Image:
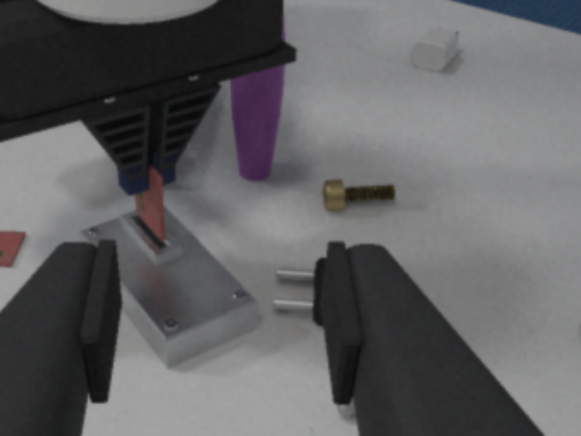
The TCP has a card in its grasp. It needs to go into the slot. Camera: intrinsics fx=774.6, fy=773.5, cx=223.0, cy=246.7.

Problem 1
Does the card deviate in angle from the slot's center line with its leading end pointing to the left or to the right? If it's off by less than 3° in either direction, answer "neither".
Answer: neither

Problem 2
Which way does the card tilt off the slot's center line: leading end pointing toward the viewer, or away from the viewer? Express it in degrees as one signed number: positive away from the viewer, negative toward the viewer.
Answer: 0

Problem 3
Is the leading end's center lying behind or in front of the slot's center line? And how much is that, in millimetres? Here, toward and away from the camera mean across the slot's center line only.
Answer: 1 mm in front

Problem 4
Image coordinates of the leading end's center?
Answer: x=150, y=226

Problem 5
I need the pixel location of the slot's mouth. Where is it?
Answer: x=149, y=230

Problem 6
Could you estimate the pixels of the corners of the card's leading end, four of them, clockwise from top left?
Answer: x=136, y=213, x=140, y=211, x=165, y=240, x=161, y=241

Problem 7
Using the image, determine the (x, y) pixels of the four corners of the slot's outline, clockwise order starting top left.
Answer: x=131, y=216, x=139, y=214, x=168, y=244, x=159, y=247

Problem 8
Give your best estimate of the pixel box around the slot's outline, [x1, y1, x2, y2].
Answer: [131, 214, 168, 247]

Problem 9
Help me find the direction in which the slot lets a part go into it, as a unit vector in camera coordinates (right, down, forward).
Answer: [0.00, 0.78, 0.62]

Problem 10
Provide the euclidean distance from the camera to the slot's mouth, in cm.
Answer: 33.7 cm

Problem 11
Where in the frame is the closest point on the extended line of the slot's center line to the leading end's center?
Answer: x=149, y=224

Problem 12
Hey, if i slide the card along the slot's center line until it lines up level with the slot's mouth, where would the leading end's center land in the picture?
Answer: x=151, y=232

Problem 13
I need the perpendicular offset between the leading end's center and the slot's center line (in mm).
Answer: 1
